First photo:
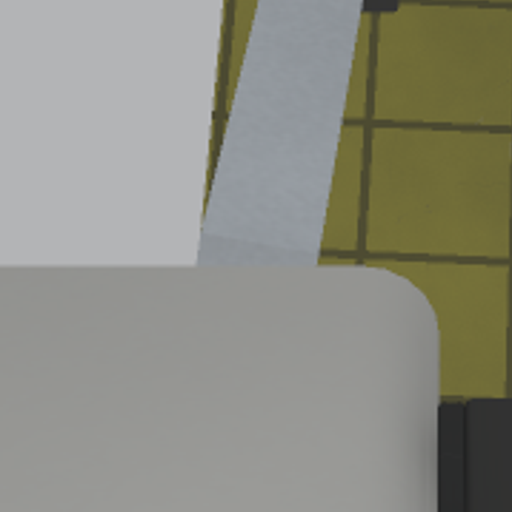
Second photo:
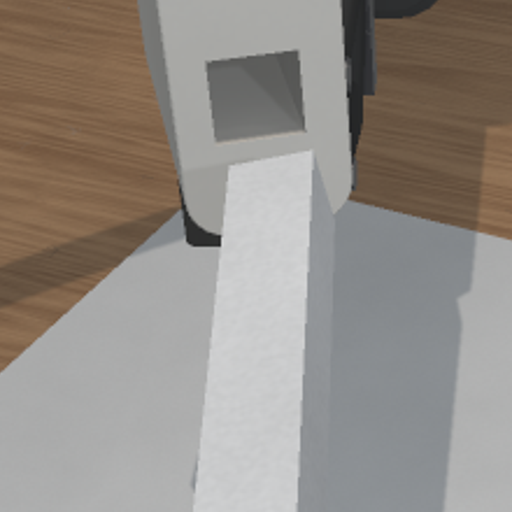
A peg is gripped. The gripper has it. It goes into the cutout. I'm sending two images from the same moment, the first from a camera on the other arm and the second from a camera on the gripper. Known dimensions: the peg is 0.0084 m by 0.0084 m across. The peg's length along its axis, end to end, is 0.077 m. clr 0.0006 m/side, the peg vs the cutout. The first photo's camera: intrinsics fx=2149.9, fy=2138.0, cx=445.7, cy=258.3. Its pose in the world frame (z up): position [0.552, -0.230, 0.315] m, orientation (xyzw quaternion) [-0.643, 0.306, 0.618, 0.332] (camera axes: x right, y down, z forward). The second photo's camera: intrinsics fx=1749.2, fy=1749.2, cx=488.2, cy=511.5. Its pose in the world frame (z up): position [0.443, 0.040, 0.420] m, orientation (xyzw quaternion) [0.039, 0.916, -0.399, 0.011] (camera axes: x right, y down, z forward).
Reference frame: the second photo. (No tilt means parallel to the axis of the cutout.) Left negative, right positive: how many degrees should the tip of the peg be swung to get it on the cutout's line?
-13°

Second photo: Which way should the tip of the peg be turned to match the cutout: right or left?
Left

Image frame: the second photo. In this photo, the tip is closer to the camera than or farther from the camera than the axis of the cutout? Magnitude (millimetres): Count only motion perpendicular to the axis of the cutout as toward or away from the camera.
3 mm farther

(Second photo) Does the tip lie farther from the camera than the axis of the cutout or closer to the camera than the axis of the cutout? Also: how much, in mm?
3 mm farther

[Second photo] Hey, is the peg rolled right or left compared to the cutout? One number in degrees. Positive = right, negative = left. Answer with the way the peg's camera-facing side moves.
-11

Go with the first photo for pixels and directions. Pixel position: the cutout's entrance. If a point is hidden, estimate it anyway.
(192, 385)

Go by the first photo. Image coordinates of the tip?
(252, 289)

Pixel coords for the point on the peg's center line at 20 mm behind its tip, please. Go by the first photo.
(284, 133)

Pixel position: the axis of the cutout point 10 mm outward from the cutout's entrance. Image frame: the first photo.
(207, 318)

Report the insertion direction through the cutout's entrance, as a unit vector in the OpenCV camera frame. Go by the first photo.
[0.00, 0.42, -0.91]

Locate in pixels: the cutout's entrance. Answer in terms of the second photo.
(256, 98)

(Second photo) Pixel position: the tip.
(282, 193)

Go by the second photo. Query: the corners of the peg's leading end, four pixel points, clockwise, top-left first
(229, 165), (313, 149), (334, 220), (253, 235)

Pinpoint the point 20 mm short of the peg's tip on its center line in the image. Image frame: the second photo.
(274, 321)

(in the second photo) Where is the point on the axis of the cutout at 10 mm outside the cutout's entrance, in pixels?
(273, 146)

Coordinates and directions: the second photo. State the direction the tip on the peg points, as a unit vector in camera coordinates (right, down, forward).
[-0.05, -0.71, 0.70]

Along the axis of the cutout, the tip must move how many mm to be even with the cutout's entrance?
15 mm

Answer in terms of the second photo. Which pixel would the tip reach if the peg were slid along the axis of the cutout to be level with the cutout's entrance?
(258, 122)

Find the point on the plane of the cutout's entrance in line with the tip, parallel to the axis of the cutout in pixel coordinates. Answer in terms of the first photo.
(233, 384)
